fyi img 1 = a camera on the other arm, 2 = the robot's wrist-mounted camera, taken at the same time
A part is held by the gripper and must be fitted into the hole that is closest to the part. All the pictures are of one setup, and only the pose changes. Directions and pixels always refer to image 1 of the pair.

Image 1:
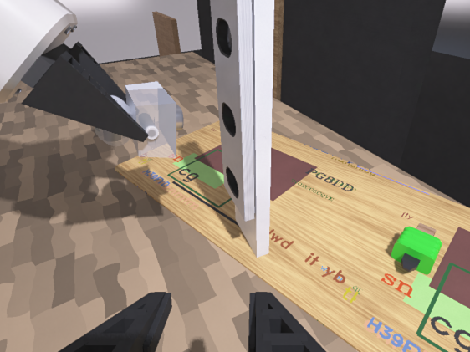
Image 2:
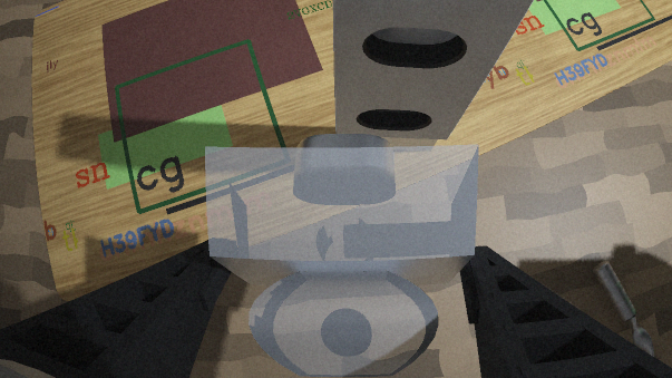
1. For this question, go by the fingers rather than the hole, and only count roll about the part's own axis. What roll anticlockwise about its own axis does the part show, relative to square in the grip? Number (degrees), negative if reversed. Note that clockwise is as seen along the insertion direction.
-4

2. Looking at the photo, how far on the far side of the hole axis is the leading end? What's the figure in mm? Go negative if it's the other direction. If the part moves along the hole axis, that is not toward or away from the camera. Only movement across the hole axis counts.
16

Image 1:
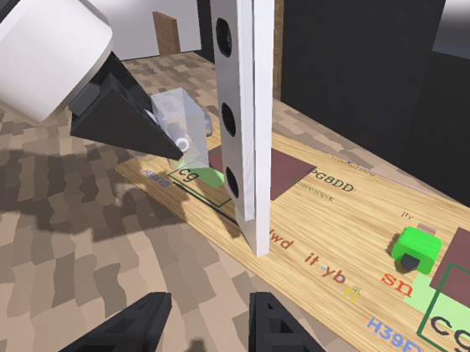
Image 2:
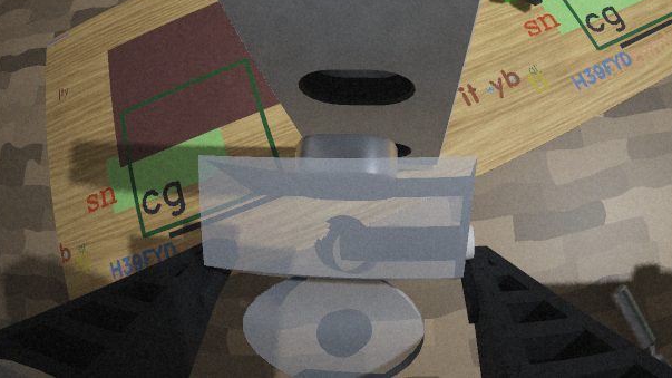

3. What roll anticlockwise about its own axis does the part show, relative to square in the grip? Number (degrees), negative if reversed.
3

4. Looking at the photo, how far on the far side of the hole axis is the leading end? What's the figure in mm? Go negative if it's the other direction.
1

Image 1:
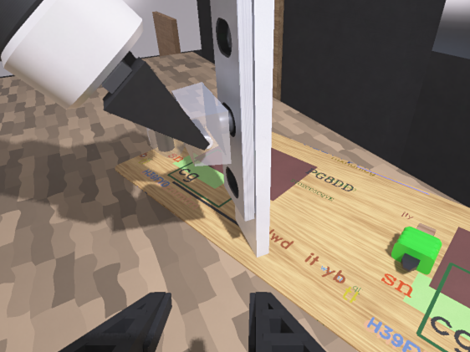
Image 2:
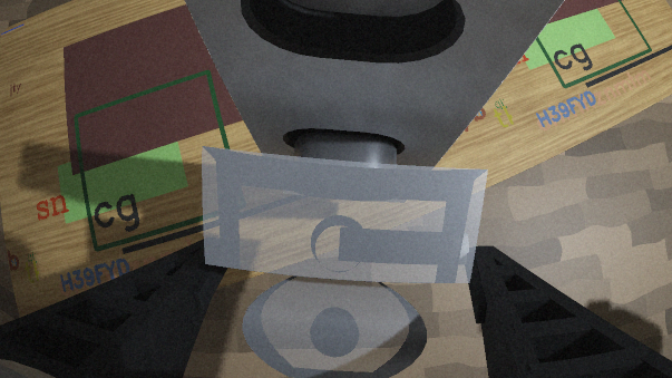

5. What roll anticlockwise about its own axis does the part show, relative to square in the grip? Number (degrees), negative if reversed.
-8

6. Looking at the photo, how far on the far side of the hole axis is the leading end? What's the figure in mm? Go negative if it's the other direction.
-1
